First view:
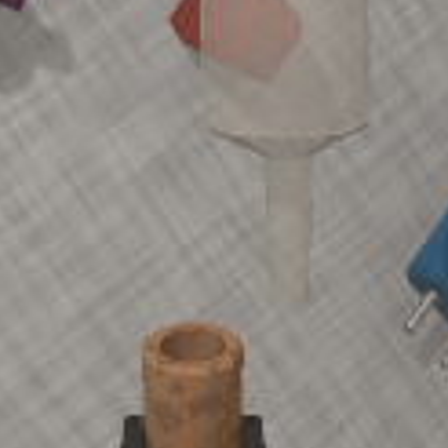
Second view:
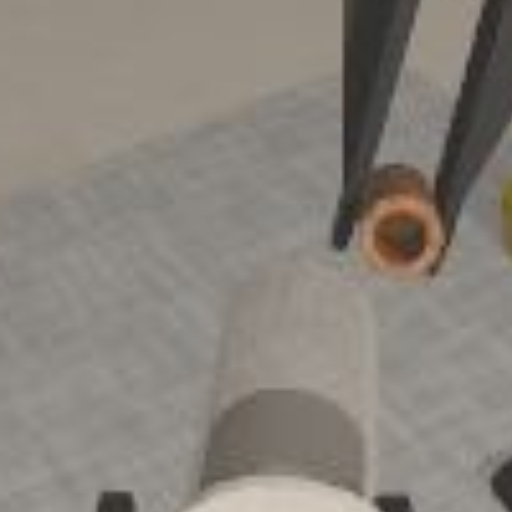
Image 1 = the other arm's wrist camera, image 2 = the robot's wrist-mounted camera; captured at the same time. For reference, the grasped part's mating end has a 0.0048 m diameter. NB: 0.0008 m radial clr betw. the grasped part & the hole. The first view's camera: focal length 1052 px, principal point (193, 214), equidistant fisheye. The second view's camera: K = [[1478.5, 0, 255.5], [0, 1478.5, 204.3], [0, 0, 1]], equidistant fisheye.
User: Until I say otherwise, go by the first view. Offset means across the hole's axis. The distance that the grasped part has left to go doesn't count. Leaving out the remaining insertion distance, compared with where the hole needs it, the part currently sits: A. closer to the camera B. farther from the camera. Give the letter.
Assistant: B
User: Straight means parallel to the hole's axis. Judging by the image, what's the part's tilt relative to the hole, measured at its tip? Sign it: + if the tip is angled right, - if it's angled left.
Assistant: 2.6°
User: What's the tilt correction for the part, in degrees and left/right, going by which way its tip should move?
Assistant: 2.6° left
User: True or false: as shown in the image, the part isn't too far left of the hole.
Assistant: True
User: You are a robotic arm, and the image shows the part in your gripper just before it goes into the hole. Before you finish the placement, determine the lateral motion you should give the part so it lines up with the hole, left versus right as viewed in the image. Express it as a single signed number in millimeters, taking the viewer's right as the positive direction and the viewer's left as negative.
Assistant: -10 mm
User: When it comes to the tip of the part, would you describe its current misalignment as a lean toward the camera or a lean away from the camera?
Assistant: Toward
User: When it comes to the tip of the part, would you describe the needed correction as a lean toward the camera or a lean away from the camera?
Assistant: Away
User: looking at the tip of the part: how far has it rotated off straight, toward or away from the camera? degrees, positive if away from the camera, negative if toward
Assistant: -10.9°
